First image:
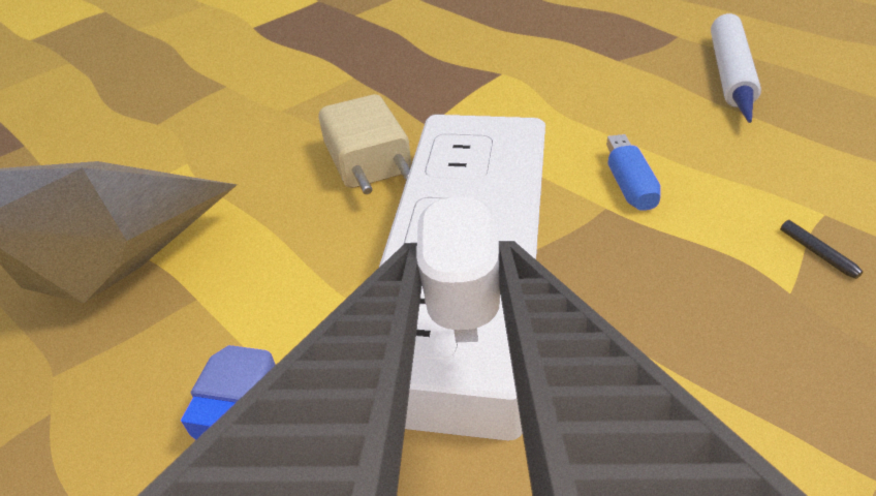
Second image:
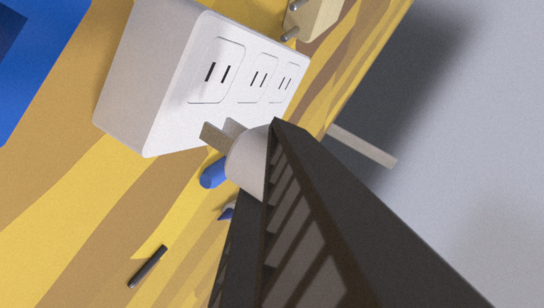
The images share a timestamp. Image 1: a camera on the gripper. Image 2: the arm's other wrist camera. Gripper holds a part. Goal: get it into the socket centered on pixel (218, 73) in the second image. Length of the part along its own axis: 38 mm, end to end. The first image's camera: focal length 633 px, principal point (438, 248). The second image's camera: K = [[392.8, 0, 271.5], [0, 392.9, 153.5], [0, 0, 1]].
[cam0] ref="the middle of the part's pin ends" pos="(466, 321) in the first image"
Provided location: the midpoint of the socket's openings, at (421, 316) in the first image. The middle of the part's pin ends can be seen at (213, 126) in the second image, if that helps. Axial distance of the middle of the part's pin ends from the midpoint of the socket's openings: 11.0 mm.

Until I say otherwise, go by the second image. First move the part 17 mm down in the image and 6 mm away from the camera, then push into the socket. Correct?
No. That move goes the wrong way. Swing the part's rear end 7.0 degrees away from the camera, pivoting on its leading end. Roll it 8.6 degrees clockwise, as seen from its rear end. Shift the part 17 mm up in the image and 6 mm away from the camera. Then guide it straight in.
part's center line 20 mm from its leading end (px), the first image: (461, 278)
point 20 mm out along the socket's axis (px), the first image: (416, 271)
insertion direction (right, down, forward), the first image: [0.06, 0.73, 0.68]
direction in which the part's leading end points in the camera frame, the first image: [0.10, 0.64, 0.76]
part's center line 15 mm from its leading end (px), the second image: (247, 148)
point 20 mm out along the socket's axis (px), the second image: (264, 99)
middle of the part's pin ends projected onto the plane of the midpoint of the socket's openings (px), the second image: (188, 111)
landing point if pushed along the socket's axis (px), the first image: (467, 345)
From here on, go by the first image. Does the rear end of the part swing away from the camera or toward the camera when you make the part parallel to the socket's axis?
away
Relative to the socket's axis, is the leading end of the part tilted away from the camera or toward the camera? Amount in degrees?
6.6 degrees away
